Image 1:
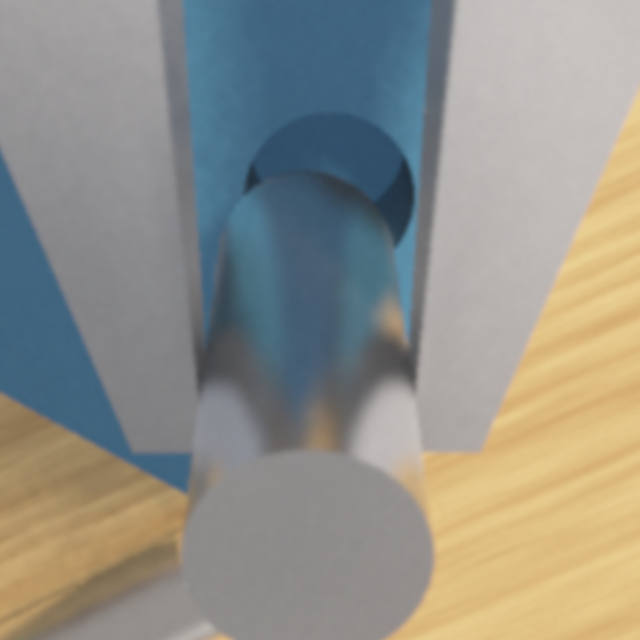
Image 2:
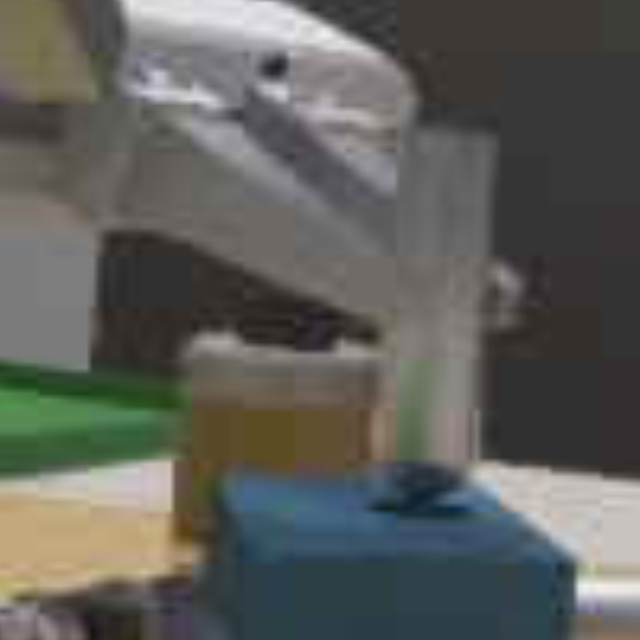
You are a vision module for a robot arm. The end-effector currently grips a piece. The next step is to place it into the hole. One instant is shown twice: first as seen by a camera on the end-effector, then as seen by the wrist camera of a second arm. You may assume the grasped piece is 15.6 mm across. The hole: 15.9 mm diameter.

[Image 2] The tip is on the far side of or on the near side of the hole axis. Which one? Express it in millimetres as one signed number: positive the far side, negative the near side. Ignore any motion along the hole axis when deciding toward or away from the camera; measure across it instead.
-3.1
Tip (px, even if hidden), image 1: x=305, y=230
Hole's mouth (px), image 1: x=329, y=198
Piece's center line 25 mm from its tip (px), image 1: x=306, y=350
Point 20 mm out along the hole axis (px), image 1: x=332, y=286
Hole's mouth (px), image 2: x=420, y=508
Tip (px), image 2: x=421, y=498
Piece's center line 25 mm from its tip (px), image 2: x=436, y=330
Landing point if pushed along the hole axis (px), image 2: x=420, y=512
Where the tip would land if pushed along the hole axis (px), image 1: x=305, y=222
